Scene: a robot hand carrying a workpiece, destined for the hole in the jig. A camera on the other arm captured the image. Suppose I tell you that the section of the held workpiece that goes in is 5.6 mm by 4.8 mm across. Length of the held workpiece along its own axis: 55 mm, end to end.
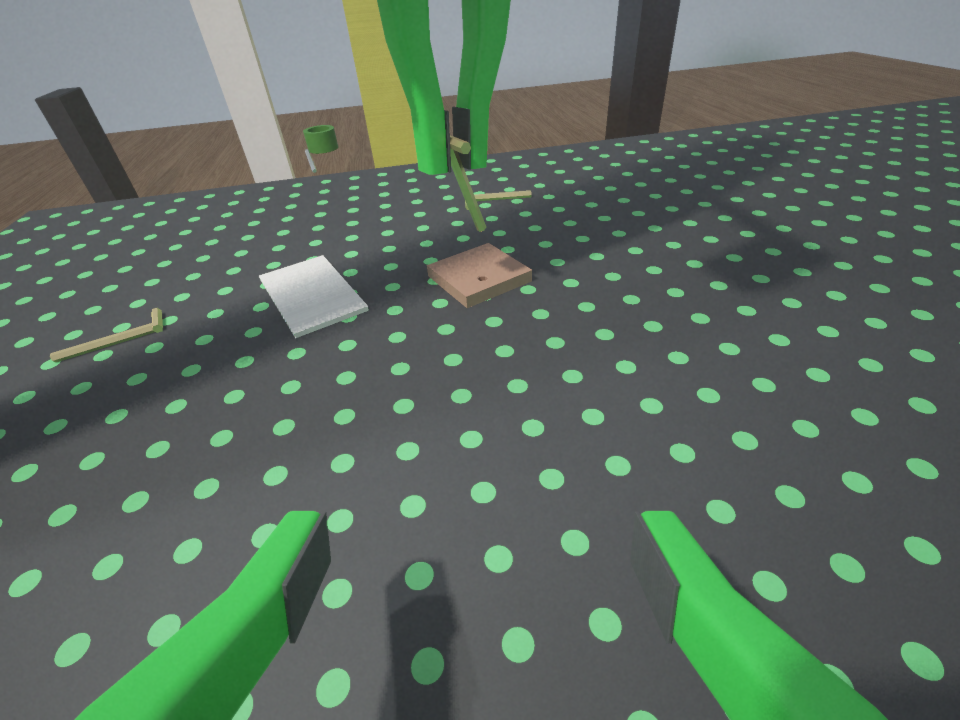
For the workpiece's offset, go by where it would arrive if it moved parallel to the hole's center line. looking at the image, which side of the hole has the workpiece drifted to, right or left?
right
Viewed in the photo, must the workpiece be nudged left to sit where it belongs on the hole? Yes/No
Yes
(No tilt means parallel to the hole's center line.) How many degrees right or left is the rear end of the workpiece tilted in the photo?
16° left.
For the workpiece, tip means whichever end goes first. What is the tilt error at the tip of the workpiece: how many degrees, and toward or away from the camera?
8° away from the camera
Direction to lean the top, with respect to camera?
Away from the camera.
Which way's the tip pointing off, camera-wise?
Away from the camera.
